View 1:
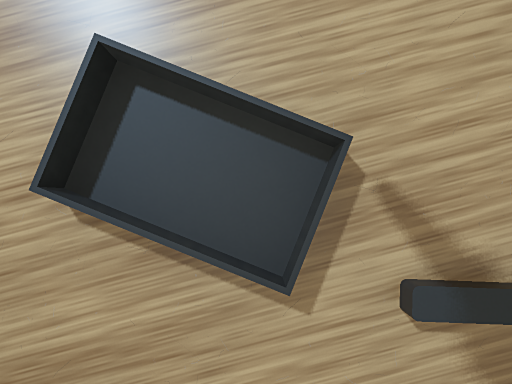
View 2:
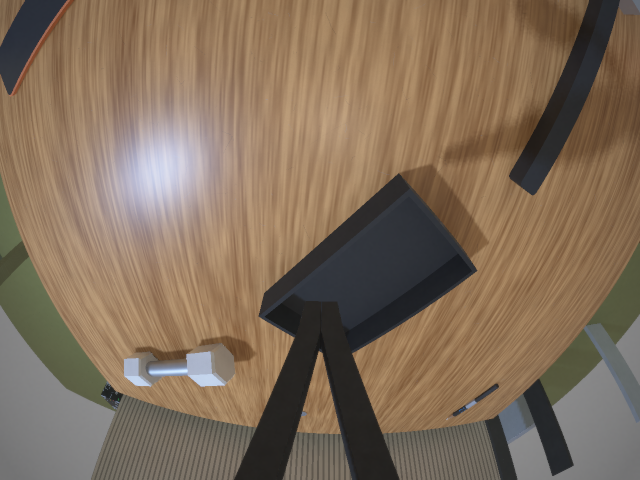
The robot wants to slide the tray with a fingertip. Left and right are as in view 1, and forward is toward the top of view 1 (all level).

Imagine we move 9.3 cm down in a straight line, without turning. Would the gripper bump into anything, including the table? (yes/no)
no
